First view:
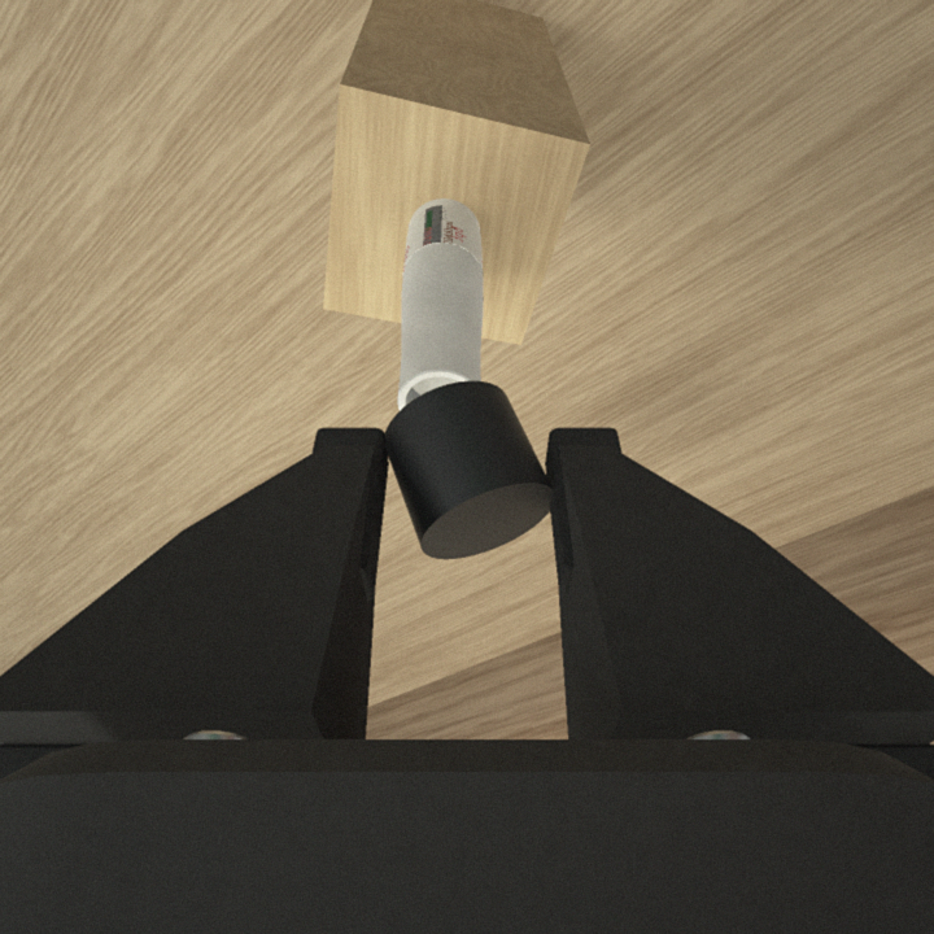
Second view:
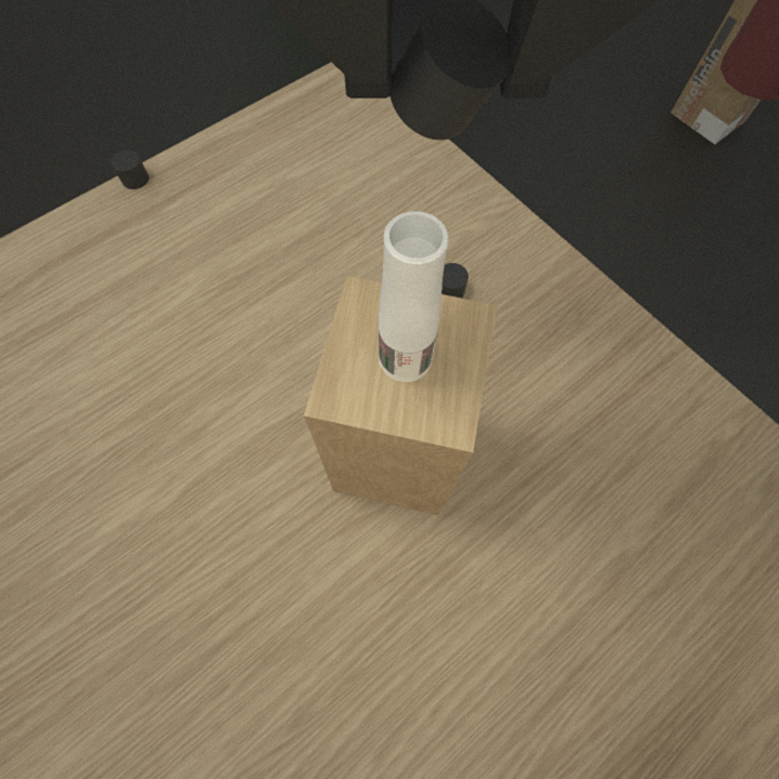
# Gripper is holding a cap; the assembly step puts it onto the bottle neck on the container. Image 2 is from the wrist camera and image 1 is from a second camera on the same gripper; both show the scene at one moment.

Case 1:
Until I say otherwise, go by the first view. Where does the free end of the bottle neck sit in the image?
x=439, y=404
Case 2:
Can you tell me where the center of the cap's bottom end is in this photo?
x=446, y=423
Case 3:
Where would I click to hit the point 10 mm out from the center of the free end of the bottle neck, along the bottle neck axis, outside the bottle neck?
x=438, y=439
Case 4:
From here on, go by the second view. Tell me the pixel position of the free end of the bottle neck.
x=416, y=236
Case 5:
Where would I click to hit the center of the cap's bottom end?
x=429, y=99
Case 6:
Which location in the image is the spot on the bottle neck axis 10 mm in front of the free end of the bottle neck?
x=418, y=208
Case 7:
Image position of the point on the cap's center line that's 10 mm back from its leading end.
x=450, y=68
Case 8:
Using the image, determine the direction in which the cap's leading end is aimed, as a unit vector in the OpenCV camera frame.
[-0.35, 0.15, 0.93]
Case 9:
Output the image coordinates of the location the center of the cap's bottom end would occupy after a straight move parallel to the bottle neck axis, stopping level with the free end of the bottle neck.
x=422, y=182
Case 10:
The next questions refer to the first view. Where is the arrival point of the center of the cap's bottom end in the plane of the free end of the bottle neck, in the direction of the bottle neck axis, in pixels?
x=448, y=327
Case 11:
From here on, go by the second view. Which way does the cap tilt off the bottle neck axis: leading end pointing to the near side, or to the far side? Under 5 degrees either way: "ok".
far side
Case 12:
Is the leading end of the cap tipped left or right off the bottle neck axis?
left
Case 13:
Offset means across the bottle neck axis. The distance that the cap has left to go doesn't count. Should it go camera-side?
Yes.
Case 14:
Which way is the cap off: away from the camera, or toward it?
away
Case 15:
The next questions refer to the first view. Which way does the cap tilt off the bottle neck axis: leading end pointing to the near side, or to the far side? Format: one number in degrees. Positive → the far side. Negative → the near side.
-13
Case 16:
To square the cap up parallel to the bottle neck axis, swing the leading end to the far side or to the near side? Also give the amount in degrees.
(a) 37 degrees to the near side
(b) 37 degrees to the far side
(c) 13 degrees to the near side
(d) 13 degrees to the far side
d
